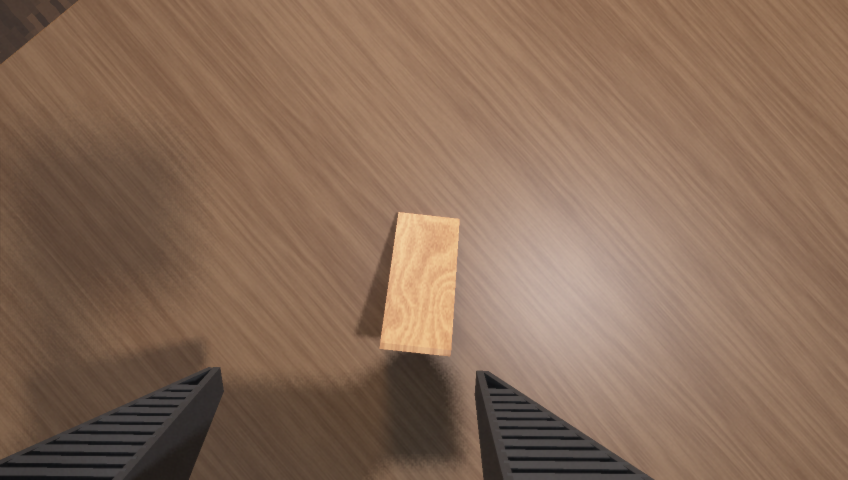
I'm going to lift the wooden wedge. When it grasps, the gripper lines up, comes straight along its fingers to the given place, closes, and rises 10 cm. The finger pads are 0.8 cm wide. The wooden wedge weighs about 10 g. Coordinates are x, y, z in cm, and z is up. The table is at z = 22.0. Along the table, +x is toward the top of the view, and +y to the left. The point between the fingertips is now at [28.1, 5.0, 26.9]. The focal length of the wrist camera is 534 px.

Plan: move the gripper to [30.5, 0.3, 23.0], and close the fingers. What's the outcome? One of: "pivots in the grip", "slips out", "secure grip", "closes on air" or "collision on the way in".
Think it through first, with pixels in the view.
Open fingertips: [397, 289] and [594, 292]
Their height above the table: 1.0 cm
Way in: a finger hits the wooden wedge at [384, 325].
Answer: collision on the way in
